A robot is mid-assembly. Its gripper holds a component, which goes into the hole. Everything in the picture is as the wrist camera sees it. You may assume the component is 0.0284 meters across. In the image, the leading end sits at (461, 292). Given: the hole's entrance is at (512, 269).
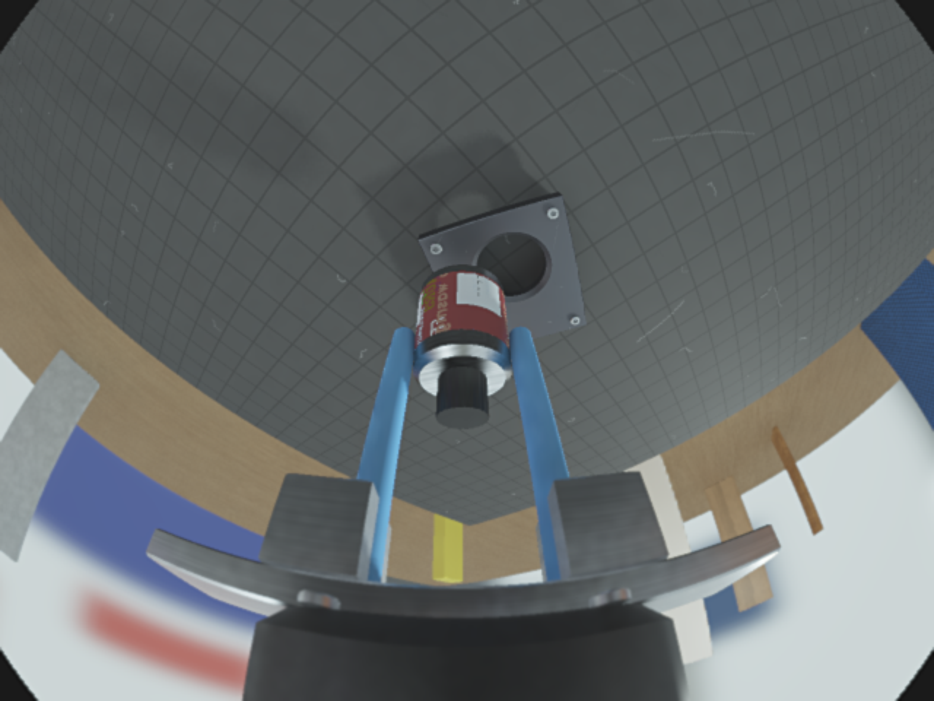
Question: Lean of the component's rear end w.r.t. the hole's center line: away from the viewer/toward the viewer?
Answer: Away
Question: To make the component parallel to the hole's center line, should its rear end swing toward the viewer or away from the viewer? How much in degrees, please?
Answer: Toward, 12°
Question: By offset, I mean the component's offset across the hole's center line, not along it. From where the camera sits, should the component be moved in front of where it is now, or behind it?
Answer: behind
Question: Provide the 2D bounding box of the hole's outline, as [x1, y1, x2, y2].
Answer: [476, 236, 547, 298]
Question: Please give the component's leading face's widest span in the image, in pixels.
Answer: 70 px
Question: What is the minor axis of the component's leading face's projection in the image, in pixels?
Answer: 50 px
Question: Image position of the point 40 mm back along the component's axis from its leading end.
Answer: (462, 395)
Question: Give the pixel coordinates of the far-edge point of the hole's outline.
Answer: (514, 298)
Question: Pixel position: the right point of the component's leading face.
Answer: (497, 288)
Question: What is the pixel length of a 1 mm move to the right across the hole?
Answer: 2.4
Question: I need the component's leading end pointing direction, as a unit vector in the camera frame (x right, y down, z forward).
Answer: [-0.01, -0.81, 0.59]
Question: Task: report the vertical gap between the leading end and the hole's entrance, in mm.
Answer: 23.3 mm
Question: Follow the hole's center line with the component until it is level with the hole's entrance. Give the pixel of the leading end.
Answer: (461, 261)
